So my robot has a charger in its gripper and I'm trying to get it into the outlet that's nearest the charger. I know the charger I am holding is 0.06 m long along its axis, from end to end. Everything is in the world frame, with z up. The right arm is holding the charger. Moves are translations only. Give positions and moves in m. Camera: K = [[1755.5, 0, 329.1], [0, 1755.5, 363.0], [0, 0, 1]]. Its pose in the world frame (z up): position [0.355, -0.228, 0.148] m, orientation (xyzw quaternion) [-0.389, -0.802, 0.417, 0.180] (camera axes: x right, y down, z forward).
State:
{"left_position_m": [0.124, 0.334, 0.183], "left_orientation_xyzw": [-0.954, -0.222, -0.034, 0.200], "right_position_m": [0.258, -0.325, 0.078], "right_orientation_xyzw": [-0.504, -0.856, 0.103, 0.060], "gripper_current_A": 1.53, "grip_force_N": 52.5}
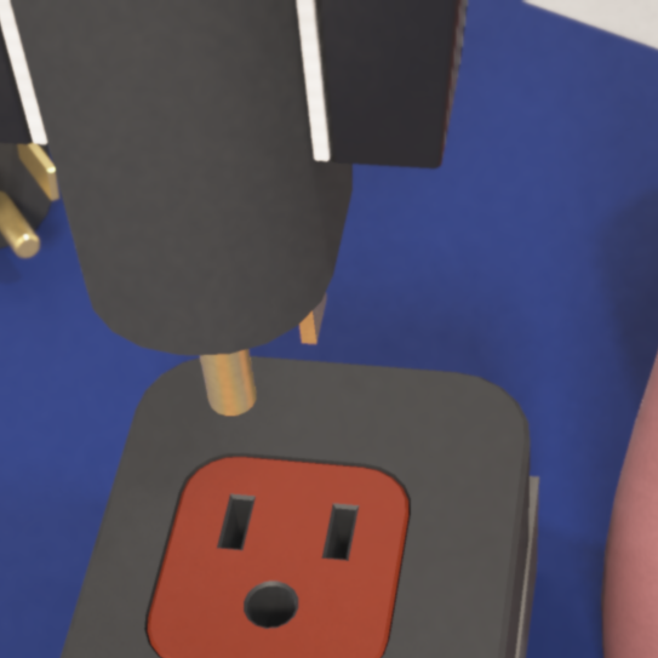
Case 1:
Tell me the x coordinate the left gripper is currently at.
0.124 m
